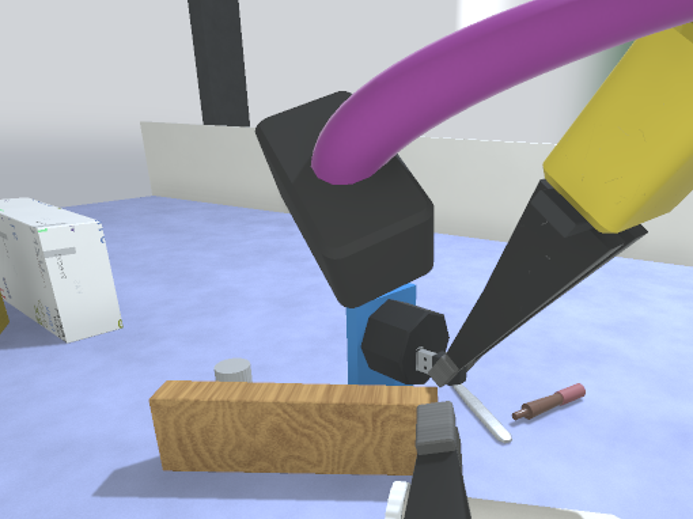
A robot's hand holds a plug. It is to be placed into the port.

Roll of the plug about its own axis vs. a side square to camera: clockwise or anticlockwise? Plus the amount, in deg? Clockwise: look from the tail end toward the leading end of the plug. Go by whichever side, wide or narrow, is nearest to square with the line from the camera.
30 degrees anticlockwise
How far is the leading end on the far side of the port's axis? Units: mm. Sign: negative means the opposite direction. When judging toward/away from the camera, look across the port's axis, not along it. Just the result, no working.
-1.7
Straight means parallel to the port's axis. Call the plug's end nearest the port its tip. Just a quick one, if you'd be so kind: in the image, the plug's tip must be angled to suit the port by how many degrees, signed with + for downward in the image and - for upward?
-2°
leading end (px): [420, 359]
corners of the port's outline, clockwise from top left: [416, 349], [422, 346], [421, 366], [416, 369]
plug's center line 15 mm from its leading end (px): [441, 366]
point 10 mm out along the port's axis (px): [433, 363]
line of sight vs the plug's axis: 54 degrees
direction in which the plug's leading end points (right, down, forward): [-0.78, -0.20, 0.59]
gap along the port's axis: 2.0 mm
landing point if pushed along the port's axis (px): [417, 358]
